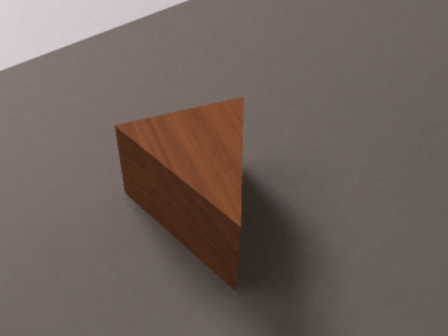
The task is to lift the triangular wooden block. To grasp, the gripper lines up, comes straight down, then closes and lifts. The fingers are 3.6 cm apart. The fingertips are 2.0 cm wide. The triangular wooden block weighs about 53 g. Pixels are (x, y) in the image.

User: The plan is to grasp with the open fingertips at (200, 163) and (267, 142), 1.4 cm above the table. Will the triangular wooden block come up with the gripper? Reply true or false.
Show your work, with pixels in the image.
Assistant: Way in: a finger hits the triangular wooden block at (174, 76).
Answer: false
